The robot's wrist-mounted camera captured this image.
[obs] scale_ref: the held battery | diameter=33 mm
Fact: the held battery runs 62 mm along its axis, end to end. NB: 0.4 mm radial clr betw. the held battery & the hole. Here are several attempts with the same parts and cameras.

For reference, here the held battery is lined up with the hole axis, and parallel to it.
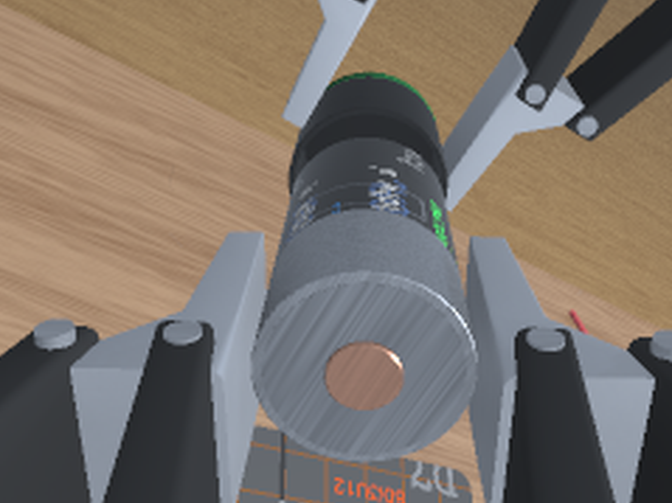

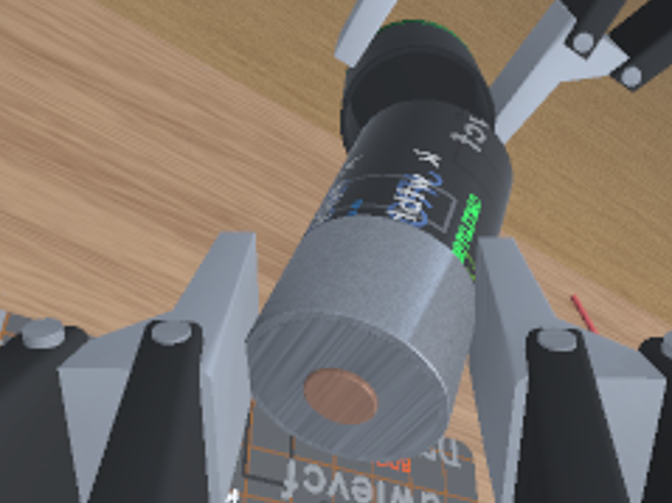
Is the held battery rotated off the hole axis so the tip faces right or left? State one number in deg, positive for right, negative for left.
18
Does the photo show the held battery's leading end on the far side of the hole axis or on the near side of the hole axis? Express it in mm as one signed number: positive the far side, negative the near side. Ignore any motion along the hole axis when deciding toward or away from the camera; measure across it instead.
1.7
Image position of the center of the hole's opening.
(417, 123)
